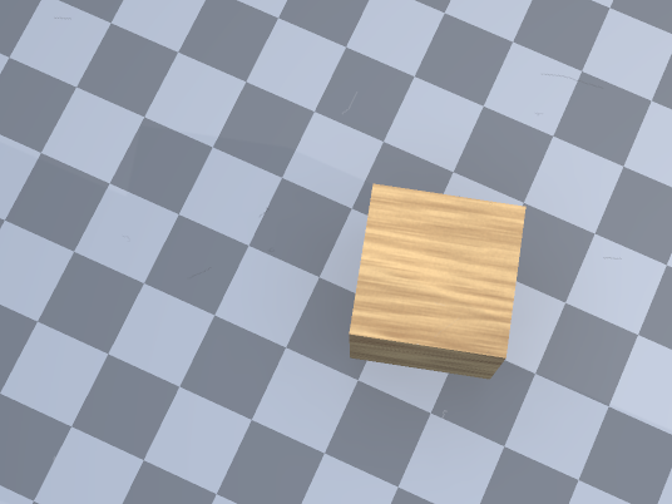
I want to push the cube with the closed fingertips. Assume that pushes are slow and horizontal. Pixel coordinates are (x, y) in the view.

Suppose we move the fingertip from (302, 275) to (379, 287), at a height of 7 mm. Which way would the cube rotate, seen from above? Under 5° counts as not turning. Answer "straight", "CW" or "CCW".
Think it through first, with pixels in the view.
In the view, it goes mostly right.
The center of mass is at (434, 285). Projected to the push's height, it's at (431, 295).
The push's line passes through the center of mass.
Pushing right, through the center of mass, slides it with almost no turn.
Answer: straight
